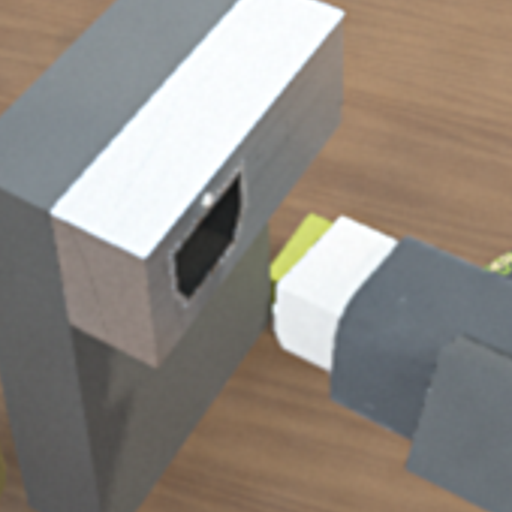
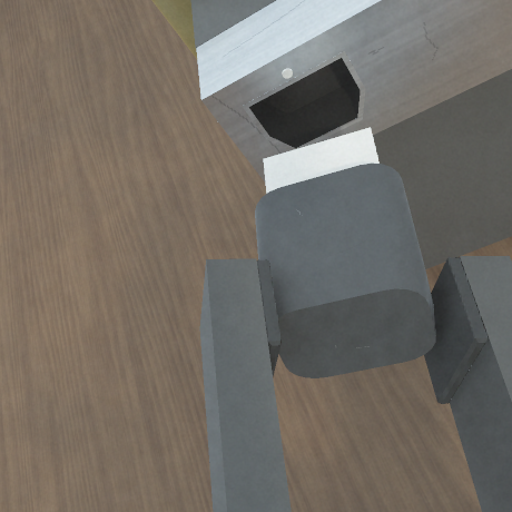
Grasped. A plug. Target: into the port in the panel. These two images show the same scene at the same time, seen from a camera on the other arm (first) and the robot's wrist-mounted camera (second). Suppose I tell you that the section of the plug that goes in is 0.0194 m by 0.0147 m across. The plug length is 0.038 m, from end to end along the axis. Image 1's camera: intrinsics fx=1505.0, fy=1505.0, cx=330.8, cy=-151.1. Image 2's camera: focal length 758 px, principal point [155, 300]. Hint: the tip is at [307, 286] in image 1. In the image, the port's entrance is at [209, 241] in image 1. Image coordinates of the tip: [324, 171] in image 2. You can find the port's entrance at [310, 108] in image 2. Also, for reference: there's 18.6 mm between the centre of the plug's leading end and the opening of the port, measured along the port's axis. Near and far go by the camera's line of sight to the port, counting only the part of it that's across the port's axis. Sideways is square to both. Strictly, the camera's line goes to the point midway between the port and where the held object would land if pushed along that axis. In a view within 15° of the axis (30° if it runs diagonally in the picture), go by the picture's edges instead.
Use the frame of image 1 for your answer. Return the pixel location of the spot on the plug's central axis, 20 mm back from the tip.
[417, 338]

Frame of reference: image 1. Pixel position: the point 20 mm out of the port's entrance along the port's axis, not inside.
[315, 290]

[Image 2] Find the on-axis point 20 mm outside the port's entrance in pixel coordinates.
[326, 177]

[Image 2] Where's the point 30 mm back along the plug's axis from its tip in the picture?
[346, 296]

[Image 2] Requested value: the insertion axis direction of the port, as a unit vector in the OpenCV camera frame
[-0.02, -0.79, 0.62]

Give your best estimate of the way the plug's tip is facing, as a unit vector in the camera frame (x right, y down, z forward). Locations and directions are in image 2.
[0.03, -0.78, 0.63]

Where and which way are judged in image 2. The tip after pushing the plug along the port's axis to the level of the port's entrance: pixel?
[310, 108]

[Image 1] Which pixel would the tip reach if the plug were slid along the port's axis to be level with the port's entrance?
[209, 240]

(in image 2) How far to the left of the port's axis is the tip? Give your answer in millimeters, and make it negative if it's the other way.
0.0

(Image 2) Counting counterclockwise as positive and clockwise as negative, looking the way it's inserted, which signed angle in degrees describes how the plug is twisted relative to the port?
-11°

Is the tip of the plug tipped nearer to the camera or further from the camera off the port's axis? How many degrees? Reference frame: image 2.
Further, 2 deg

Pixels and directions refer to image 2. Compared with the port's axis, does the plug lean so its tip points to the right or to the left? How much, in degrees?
Right, 2 deg

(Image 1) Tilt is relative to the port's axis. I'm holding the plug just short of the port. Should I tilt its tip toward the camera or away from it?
Toward the camera.

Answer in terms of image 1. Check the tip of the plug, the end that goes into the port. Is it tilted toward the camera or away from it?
Away from it
